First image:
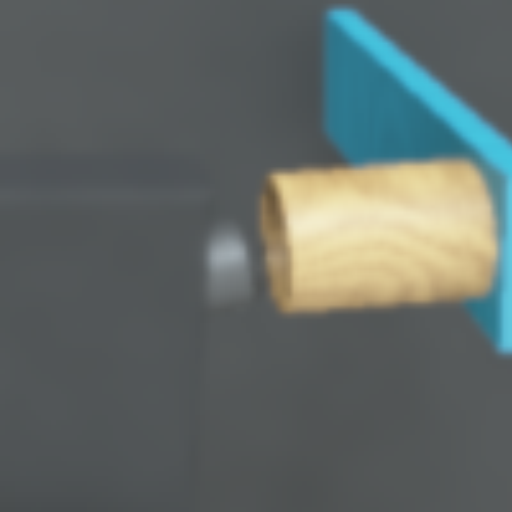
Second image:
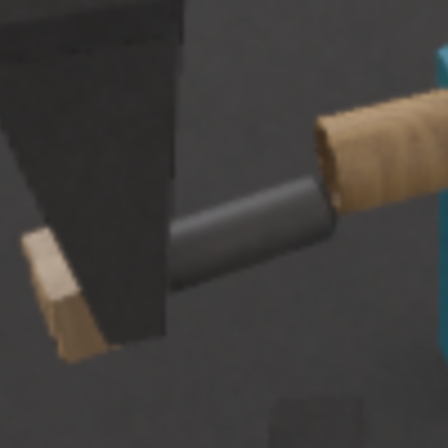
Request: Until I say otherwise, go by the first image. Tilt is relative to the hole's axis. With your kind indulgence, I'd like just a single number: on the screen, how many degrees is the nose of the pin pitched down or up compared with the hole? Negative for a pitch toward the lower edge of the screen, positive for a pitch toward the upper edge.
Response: +6°

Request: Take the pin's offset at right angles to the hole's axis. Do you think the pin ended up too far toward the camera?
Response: No

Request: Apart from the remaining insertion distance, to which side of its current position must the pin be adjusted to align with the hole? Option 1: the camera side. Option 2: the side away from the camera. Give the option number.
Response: 1

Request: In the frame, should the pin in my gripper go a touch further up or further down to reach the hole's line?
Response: up

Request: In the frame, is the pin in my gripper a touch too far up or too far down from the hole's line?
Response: down
